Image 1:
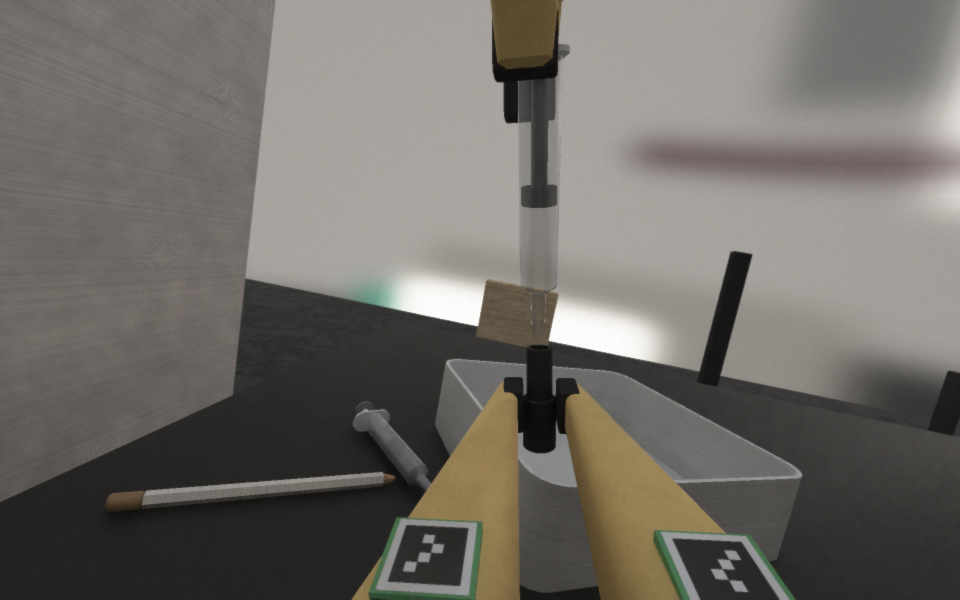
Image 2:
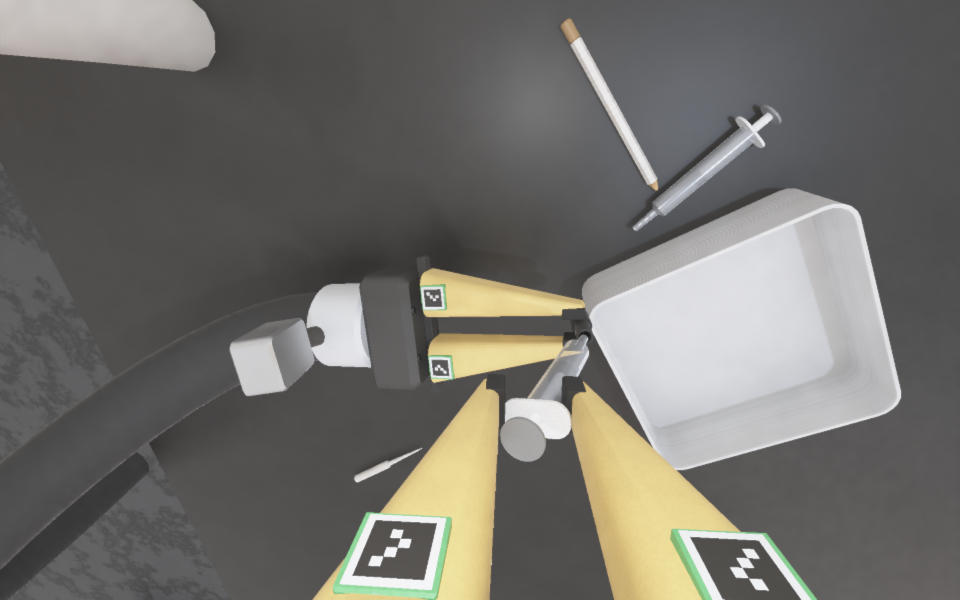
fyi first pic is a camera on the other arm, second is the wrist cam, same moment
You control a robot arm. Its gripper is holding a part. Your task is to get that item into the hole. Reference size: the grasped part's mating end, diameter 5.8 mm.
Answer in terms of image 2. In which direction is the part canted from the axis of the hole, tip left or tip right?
Right

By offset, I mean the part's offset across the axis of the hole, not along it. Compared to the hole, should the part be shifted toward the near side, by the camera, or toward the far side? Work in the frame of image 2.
Toward the far side, 0.9 mm.

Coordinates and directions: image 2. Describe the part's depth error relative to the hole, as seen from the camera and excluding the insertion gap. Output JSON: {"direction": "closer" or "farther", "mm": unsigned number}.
{"direction": "closer", "mm": 0.9}
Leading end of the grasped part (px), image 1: [538, 337]
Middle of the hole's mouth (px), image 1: [539, 347]
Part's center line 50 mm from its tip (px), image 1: [539, 210]
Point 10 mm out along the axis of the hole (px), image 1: [539, 322]
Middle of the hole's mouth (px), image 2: [585, 337]
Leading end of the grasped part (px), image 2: [584, 338]
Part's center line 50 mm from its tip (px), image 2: [564, 371]
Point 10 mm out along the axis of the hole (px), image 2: [586, 342]
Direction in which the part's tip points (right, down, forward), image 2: [0.42, -0.23, 0.88]
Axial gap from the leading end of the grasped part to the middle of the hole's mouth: 0.0042 m
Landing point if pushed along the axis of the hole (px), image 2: [583, 336]
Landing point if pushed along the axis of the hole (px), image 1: [538, 348]
